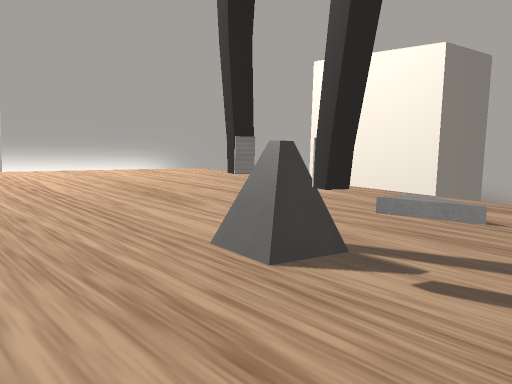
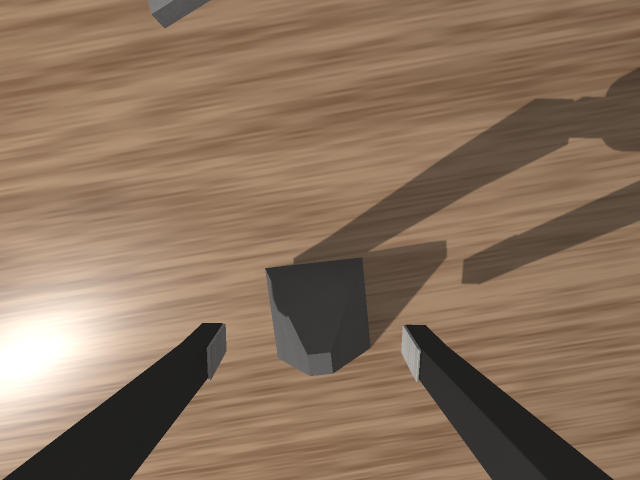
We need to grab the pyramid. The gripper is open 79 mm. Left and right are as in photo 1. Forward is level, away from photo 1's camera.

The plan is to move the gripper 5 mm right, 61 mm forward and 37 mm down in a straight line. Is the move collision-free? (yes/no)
no
